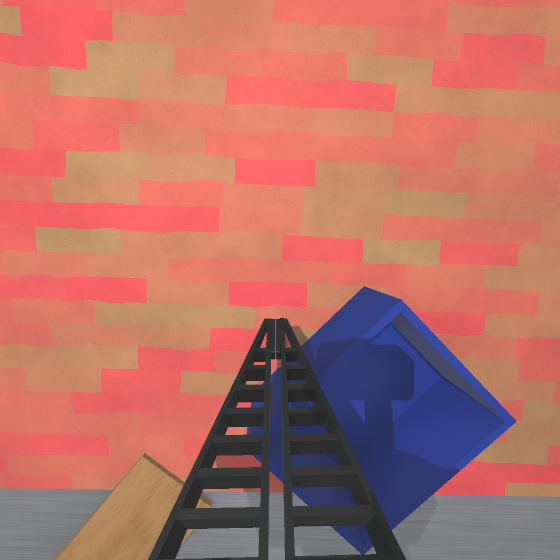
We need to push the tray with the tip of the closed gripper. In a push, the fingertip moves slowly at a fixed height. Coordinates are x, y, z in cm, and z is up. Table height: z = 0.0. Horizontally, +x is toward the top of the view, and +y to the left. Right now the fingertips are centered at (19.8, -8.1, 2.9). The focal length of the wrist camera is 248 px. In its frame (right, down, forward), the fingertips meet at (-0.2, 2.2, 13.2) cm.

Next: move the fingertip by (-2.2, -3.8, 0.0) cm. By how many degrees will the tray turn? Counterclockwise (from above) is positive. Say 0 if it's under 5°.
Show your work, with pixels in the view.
The push goes from (275, 322) to (346, 360).
In the view, it goes mostly right.
The center of mass is at (360, 399). Projected to the push's height, it's at (366, 409).
The push's line passes above the center of mass.
Pushing right, above the center of mass, turns it clockwise.
Answer: -12

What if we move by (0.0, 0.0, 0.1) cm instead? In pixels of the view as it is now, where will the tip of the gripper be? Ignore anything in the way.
(275, 322)

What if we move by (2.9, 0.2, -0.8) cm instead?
(272, 267)

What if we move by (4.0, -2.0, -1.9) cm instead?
(308, 248)

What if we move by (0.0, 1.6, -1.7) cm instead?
(249, 314)
